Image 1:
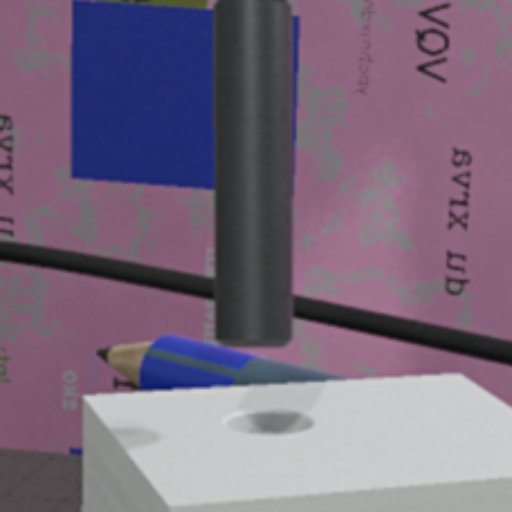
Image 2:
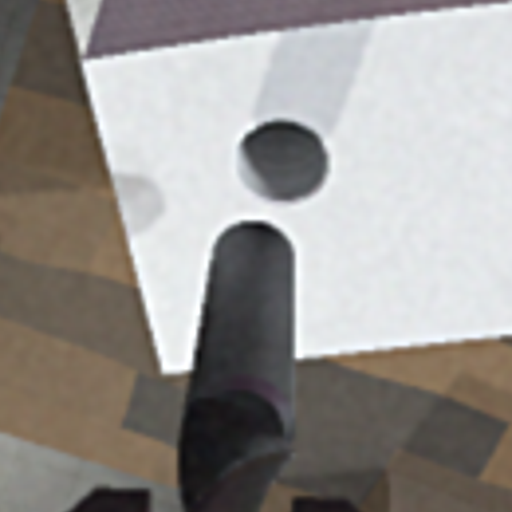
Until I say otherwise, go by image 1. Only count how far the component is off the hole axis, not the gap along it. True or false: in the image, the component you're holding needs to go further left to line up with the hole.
False
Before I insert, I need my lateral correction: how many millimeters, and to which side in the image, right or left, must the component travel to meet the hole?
1.8 mm, right
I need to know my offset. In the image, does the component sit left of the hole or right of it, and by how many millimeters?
Left of it, 1.8 mm
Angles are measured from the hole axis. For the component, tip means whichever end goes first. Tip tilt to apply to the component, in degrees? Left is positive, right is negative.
+2°
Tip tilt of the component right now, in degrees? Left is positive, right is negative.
-2°
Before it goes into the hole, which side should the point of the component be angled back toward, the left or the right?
It should be angled back toward the left.
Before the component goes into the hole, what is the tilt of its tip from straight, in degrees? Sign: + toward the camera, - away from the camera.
+14°
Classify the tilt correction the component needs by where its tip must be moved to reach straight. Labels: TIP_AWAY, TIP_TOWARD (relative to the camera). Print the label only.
TIP_AWAY
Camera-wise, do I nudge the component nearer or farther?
farther
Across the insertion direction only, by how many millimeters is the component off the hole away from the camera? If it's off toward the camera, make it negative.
-5.4 mm
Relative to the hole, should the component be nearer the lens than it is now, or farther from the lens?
Farther
